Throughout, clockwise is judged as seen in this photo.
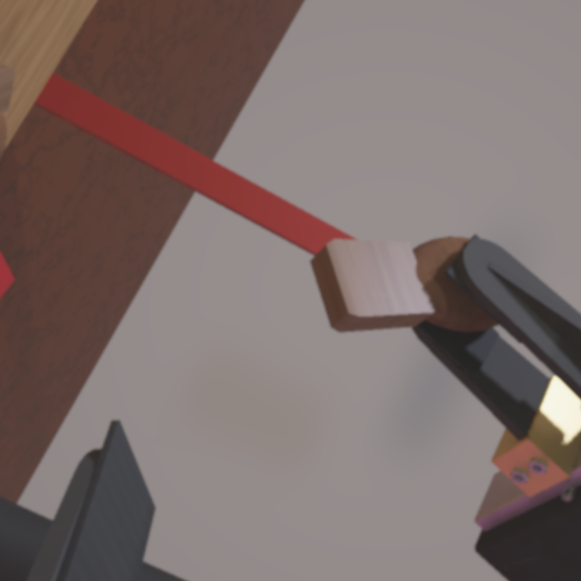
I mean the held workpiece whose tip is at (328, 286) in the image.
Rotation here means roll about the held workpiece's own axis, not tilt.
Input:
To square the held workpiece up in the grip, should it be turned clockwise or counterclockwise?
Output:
counterclockwise
